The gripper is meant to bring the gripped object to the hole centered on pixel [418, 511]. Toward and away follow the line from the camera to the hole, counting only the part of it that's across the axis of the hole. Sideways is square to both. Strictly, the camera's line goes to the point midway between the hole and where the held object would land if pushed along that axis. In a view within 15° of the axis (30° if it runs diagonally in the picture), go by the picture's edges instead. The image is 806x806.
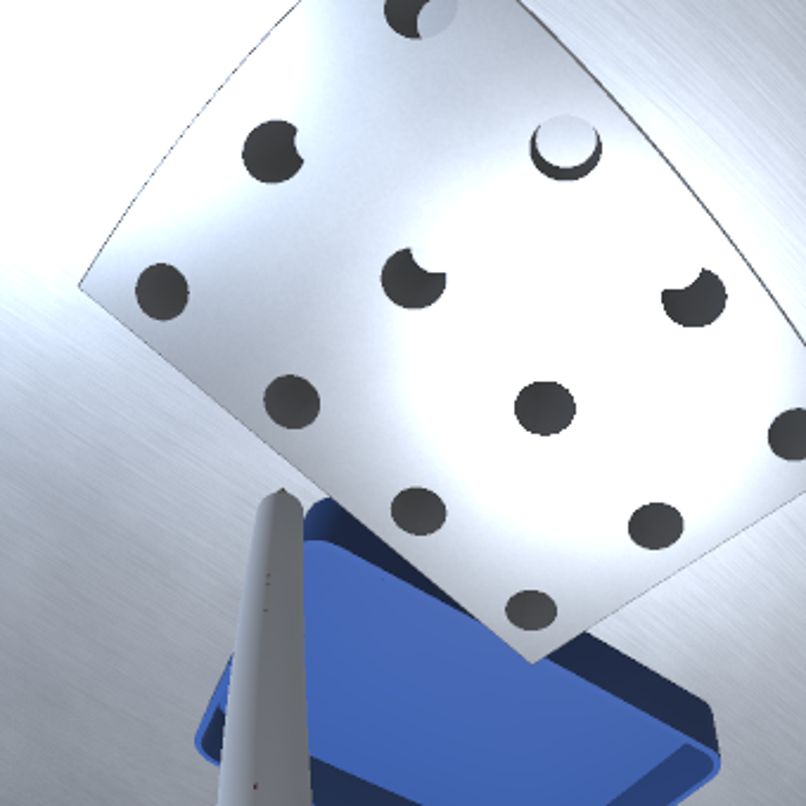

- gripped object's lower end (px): [282, 489]
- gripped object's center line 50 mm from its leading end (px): [273, 586]
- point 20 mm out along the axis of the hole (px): [402, 564]

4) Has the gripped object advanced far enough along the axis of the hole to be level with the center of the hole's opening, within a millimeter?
no
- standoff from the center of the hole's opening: 6.2 mm
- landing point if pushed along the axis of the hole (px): [291, 475]

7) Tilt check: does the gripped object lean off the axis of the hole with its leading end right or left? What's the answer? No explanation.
left

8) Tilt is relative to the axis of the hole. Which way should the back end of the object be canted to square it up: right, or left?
It should be canted left.

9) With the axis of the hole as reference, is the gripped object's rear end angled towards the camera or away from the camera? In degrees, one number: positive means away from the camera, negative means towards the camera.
-18

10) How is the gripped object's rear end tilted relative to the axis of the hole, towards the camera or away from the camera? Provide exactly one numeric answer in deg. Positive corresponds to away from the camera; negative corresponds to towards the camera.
-18
